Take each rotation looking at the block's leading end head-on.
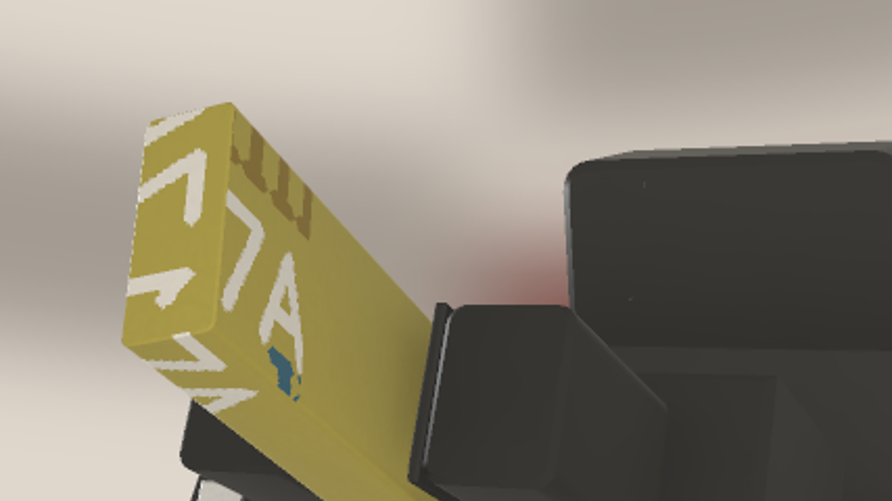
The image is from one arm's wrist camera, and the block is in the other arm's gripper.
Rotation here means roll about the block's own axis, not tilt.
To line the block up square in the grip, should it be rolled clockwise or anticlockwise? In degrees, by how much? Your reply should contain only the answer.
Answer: Clockwise, 11°
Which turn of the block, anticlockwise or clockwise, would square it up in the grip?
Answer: Clockwise
